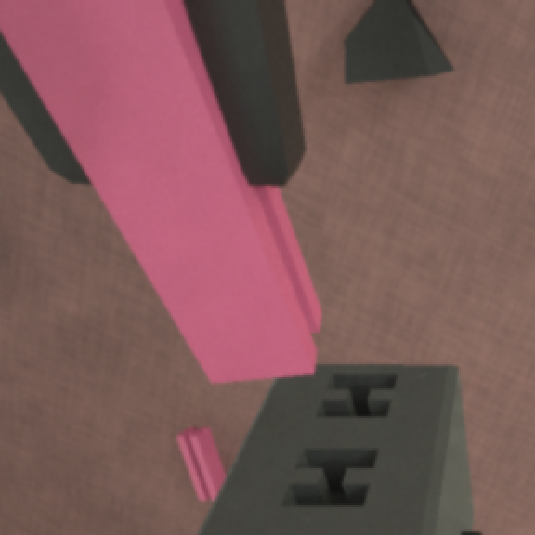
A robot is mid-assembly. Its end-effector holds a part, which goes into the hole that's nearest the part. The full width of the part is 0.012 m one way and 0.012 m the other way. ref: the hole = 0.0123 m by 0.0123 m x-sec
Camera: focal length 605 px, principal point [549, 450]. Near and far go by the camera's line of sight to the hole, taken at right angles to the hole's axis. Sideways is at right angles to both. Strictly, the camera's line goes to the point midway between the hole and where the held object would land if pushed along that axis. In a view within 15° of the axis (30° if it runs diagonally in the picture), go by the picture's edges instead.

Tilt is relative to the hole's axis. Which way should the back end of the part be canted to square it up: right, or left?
It should be canted right.
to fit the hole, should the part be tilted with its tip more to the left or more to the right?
left
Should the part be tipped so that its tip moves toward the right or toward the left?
Its tip should move toward the left.
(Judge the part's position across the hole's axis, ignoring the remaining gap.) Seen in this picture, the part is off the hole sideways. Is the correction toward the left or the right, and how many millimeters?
Toward the right, 2 mm
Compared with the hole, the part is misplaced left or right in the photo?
Left
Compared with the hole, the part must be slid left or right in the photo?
Right
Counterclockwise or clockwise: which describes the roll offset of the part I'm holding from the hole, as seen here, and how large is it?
Counterclockwise, 7.5°.
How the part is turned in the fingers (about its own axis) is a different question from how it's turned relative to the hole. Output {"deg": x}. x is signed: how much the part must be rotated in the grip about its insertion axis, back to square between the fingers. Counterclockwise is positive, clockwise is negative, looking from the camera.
{"deg": -7.5}
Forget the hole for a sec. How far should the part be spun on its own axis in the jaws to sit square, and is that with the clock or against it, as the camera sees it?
7.5 degrees with the clock
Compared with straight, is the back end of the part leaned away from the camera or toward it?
Toward the camera
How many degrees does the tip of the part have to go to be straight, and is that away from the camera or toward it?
6.7°, toward the camera
